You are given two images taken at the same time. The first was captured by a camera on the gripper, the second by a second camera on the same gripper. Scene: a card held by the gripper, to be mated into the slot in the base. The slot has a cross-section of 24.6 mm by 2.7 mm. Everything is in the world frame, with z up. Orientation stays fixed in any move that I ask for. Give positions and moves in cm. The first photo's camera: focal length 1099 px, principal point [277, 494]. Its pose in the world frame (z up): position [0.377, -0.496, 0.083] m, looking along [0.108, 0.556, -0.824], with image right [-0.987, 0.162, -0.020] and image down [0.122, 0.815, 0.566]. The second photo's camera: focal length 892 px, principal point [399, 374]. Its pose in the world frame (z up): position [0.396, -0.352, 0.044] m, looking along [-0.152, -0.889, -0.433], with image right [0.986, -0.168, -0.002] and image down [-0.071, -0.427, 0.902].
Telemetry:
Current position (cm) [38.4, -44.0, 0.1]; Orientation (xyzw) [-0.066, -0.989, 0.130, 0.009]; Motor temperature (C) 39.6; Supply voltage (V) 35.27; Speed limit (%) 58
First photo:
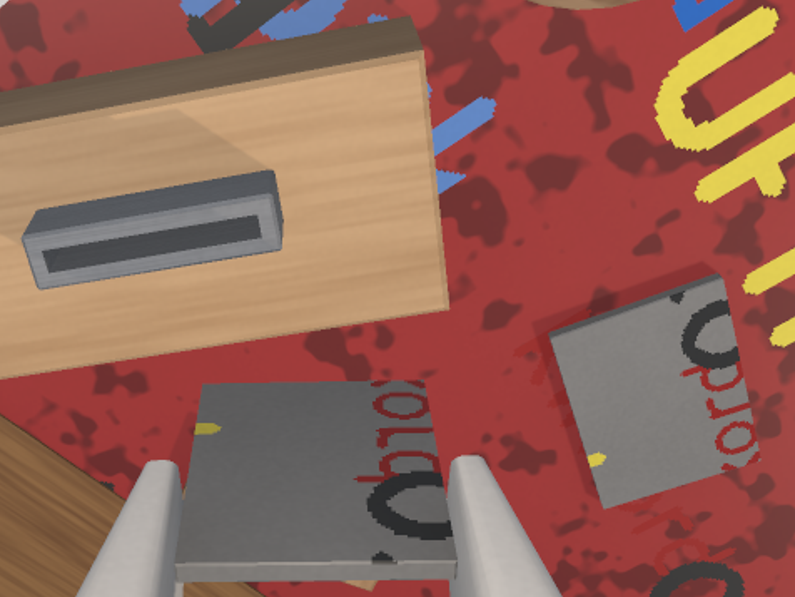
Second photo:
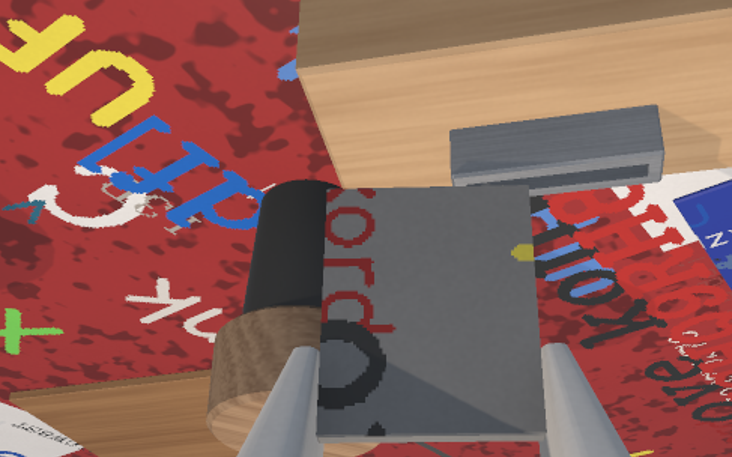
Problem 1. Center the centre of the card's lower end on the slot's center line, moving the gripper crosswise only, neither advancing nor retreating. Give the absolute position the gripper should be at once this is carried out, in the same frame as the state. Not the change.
[40.0, -45.5, 0.1]
